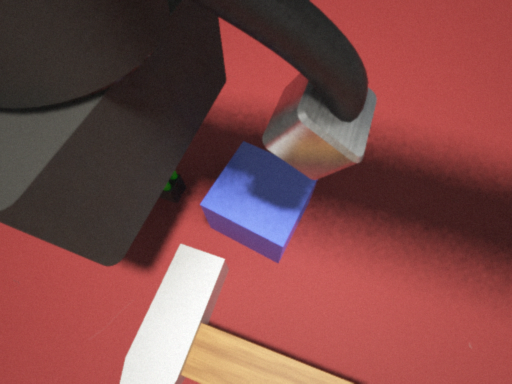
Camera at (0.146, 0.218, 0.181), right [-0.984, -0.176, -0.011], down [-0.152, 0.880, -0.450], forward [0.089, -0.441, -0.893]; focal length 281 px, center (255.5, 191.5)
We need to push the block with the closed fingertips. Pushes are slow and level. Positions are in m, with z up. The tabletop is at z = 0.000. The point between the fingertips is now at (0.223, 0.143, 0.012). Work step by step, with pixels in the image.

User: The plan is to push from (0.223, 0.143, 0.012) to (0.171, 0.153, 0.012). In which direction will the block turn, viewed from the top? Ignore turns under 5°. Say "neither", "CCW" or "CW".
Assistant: Center of mass: (261, 203)
Path: (165, 189) to (237, 214)
Looking along the push, its line passes 0.010 m right of the center of mass.
Pushing on the right turns it counterclockwise.
Answer: CCW
